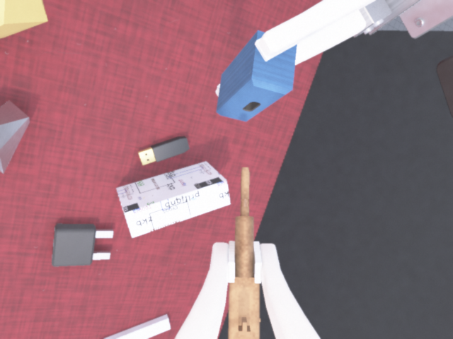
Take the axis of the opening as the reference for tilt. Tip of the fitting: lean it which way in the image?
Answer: Right
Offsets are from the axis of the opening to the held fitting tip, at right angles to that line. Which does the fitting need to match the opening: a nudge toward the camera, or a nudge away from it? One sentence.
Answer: It needs a nudge away from the camera.
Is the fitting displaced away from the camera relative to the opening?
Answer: No
